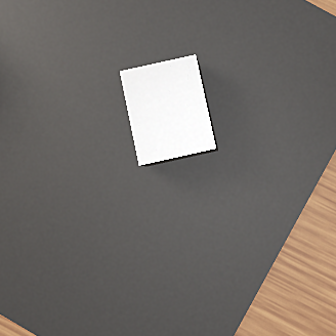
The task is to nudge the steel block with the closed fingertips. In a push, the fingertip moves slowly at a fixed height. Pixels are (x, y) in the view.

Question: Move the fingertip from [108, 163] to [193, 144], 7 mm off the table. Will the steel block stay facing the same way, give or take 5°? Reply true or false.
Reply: false
